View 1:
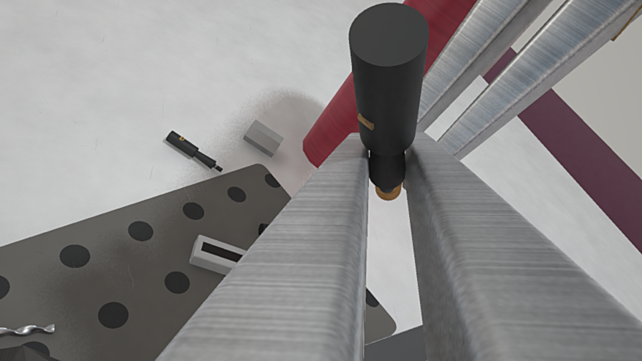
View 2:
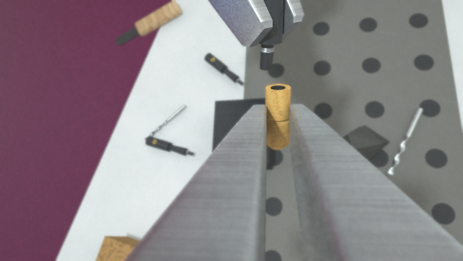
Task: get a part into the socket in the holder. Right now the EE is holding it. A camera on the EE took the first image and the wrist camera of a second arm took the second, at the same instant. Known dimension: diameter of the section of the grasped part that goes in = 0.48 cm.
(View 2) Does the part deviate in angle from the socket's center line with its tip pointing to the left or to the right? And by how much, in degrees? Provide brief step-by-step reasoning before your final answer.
Tip at (266,68)
20 mm back along its center line: (269,13)
If it were straight, that would be at (265,12)
The difference has a component of 4.2 px to the right
At about 2.85 px/mm, that's 4.2 / 2.85 = 1.5 mm
Its back end leans asin(1.5 / 20) = 4° that way, so its tip points to the left
=> 4 degrees left

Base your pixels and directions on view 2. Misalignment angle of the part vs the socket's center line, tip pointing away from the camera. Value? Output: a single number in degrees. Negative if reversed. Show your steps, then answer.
If it were straight, the part would be seen about 76° from end-on
It's seen about 71° from end-on
Its back end leans 76 - 71 = 5° nearer to the camera, so its tip points further from the camera
=> 5

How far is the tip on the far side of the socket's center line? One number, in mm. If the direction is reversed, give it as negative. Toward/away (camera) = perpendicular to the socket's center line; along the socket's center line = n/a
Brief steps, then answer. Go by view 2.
View 2: tip at (266,68), socket at (277,87)
View 1: tip at (386,186), socket at (388,169)
Let g be the gap along the axis, d the offset away from view 2's camera, and s the offset to the right in view 2
s ≈ -4.5 mm
In view 2 it looks 7.3 mm out along the axis: 0.95 g + 0.3 d + 0.01 s = 7.3
In view 1 it looks -5.1 mm out along the axis: 0.31 g - 0.71 d + 0.63 s = -5.1
Solving: g = 5.9 mm, d = 5.8 mm
=> 5.8
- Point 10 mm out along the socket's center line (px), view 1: (389,158)
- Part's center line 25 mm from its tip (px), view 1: (387,148)
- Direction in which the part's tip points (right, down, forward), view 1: [0.13, 0.38, 0.92]
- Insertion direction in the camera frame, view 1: [0.14, 0.28, 0.95]
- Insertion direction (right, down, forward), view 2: [0.06, 0.90, 0.43]
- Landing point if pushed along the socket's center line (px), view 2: (266,83)
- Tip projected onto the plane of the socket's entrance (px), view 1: (386,191)

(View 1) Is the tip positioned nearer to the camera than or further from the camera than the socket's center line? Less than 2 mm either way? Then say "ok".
Nearer

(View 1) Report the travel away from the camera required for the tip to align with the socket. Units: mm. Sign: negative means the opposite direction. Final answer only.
7.3
